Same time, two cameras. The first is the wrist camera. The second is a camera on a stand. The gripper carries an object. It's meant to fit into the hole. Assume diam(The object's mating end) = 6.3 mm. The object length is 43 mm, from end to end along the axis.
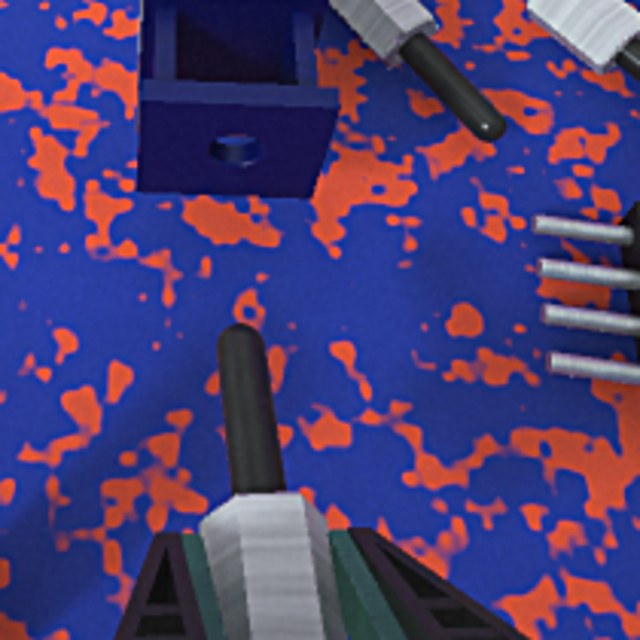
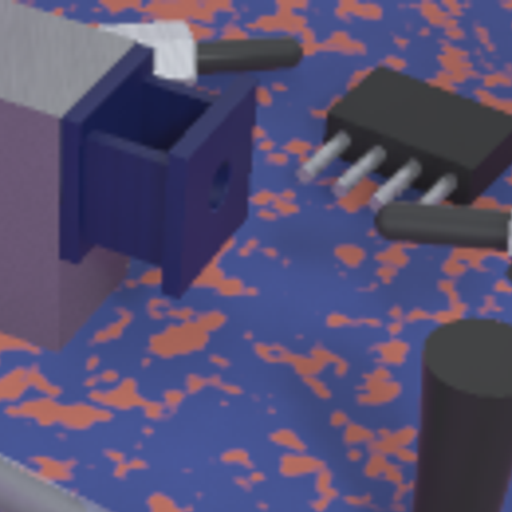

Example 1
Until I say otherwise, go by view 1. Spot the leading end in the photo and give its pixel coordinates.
(238, 327)
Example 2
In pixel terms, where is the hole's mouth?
(236, 151)
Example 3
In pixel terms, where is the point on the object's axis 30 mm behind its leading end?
(269, 573)
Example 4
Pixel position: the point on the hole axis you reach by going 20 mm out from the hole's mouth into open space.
(241, 279)
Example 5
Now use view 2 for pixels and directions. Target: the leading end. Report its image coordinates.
(375, 219)
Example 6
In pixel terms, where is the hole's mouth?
(220, 185)
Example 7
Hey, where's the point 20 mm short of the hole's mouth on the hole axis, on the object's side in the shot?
(329, 221)
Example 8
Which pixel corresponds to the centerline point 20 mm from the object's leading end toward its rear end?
(493, 230)
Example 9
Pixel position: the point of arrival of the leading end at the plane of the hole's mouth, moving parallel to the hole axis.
(219, 169)
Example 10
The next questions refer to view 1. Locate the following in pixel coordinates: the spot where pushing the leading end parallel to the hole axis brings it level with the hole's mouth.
(231, 137)
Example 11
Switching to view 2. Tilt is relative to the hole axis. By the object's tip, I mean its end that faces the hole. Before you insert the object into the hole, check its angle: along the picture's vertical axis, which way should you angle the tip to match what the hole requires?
Up
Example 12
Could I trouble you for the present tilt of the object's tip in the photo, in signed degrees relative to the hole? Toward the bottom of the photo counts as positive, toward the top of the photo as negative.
+11.5°
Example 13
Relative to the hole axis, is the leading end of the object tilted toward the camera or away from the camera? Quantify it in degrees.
Away, 3.5°
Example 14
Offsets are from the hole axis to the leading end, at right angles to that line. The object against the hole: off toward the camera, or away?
toward the camera
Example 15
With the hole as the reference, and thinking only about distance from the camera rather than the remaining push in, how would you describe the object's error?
Closer to the camera than the target
